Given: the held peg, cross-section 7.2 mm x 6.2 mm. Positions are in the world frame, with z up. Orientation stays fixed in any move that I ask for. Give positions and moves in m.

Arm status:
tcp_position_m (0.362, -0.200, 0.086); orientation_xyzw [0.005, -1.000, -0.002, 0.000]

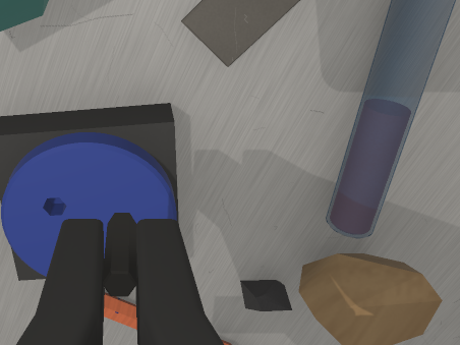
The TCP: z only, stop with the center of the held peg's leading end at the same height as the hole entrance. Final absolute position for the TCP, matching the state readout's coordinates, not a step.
(0.362, -0.200, 0.041)
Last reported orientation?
[0.005, -1.000, -0.002, 0.000]
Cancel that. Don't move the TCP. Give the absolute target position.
(0.362, -0.200, 0.086)
